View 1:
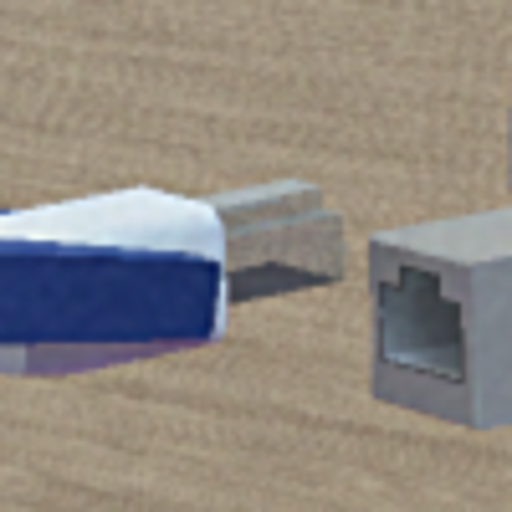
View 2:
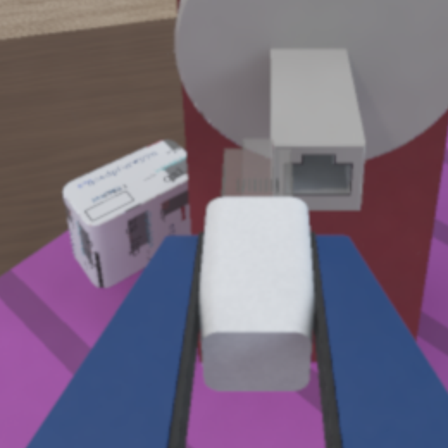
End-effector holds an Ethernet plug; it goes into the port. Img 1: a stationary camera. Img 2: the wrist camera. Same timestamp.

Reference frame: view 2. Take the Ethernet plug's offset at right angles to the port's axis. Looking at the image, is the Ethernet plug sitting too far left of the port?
Yes
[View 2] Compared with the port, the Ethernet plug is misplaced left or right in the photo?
Left
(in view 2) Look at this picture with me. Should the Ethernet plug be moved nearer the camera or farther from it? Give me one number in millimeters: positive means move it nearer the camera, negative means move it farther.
-8.8 mm
